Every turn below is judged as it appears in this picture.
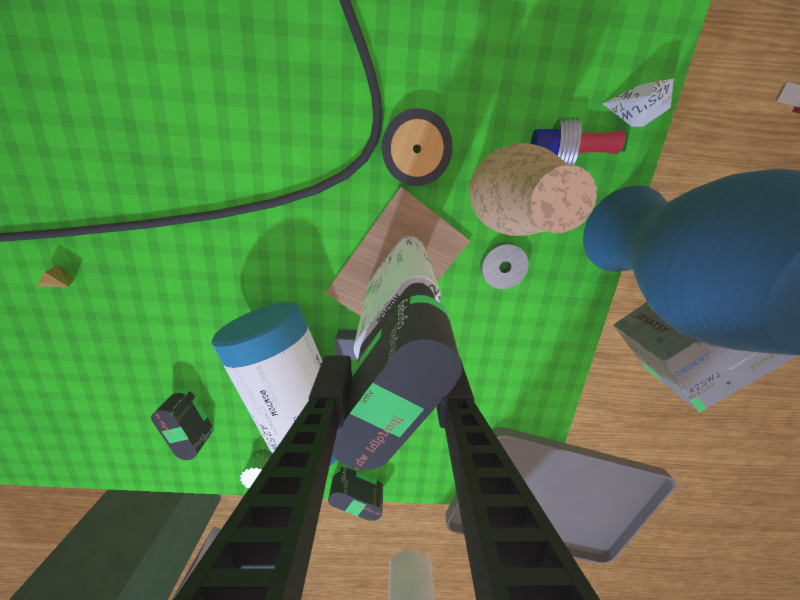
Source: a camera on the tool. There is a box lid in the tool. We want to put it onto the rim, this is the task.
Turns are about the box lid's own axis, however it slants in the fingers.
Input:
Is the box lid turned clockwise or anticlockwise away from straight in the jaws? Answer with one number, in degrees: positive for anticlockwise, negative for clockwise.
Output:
-31
